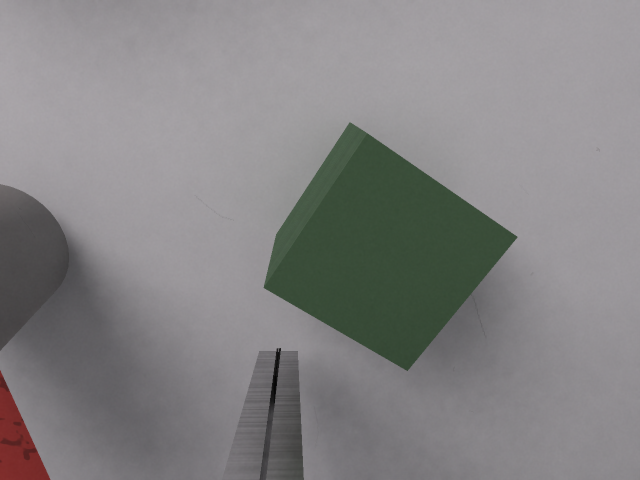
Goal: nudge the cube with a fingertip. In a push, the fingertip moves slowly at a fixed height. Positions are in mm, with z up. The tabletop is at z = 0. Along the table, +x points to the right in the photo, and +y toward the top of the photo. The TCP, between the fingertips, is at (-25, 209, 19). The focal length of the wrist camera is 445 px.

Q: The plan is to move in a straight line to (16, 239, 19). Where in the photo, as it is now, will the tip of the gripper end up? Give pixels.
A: (406, 282)

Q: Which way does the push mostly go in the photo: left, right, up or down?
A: right

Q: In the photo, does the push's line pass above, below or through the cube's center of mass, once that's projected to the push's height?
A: Below it

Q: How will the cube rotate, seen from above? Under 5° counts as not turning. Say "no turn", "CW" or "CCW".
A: CCW

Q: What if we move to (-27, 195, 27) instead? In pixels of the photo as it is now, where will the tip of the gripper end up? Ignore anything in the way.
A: (275, 414)

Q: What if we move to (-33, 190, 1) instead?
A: (263, 382)

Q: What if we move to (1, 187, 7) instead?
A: (352, 394)

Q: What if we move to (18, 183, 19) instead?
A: (403, 425)

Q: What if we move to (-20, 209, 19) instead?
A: (295, 363)
